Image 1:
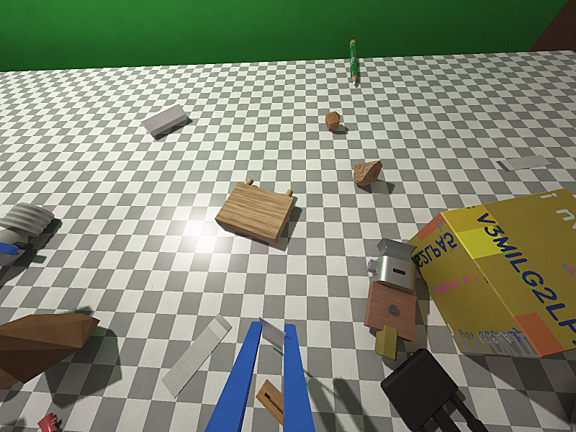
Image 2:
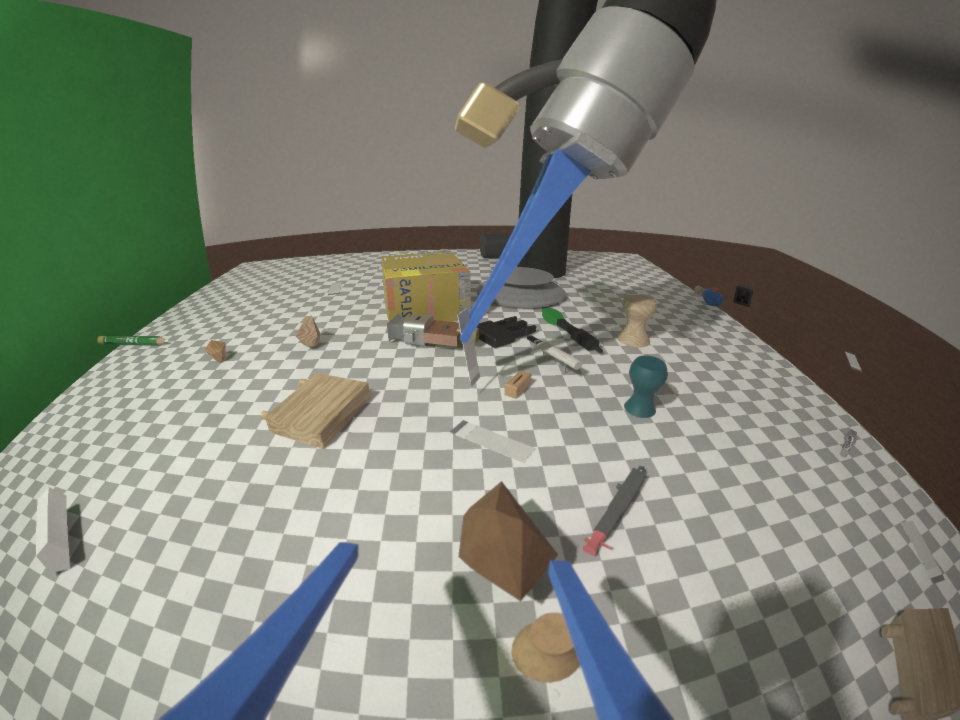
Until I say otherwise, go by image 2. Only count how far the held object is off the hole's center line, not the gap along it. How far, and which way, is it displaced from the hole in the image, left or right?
28 mm left
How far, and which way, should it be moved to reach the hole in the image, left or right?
28 mm right
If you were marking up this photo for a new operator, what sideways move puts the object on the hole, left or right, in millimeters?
Right, 28 mm
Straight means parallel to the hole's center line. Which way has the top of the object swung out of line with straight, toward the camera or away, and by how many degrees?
Away from the camera, 5°
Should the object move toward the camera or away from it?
away
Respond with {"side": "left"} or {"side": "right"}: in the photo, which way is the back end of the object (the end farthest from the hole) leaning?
{"side": "left"}
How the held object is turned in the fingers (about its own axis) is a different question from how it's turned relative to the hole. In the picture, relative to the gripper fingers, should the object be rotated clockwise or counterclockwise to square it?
It should be rotated counterclockwise.
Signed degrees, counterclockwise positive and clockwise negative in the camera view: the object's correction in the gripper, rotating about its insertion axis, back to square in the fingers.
26°
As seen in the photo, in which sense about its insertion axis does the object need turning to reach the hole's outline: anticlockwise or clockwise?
clockwise
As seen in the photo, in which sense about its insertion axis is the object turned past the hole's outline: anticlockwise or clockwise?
anticlockwise
